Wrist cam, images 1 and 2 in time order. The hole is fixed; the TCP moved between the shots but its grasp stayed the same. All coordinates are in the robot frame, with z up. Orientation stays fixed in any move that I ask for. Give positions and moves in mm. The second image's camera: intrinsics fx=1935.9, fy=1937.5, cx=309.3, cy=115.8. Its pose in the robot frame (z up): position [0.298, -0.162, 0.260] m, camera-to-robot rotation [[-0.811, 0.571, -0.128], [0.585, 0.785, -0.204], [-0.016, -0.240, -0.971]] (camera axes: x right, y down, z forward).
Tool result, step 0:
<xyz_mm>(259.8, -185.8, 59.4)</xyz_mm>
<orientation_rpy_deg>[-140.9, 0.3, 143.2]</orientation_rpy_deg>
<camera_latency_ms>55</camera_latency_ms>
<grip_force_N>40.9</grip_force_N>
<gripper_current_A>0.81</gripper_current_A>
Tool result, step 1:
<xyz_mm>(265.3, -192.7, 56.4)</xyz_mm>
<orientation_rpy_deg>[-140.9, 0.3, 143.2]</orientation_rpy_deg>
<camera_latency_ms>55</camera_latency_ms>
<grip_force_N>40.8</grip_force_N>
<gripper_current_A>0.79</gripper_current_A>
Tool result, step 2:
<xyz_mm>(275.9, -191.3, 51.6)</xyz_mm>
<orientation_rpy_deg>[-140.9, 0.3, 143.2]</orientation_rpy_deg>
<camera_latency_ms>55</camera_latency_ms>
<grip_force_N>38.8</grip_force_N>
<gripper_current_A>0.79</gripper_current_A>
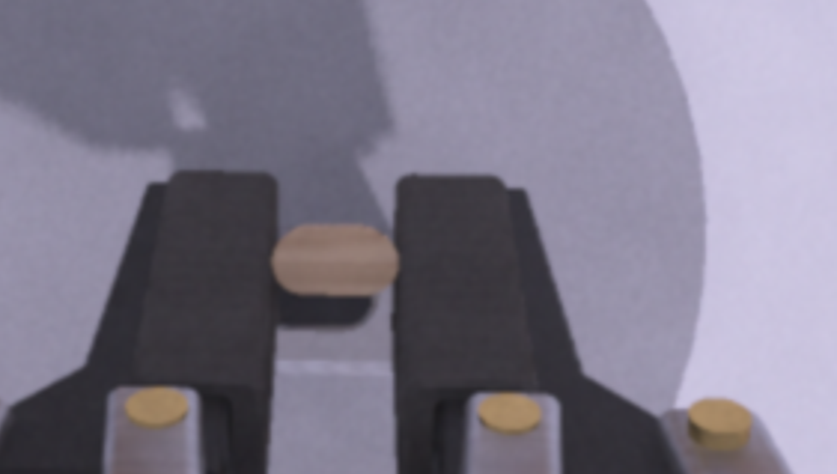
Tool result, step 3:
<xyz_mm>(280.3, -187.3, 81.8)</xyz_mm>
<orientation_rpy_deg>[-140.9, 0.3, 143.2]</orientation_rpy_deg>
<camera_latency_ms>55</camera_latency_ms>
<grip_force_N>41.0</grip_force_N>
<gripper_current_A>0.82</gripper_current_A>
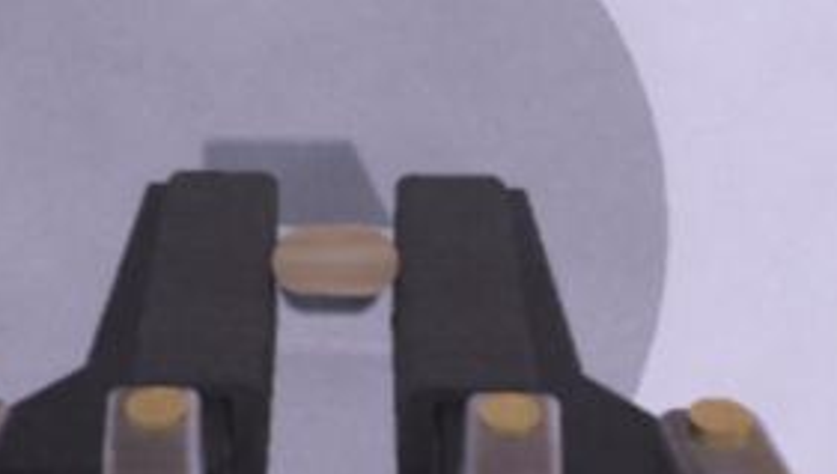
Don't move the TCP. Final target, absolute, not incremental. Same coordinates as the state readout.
(280.3, -187.3, 81.8)
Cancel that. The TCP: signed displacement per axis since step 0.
(20.5, -1.5, 22.4)
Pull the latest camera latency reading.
55 ms
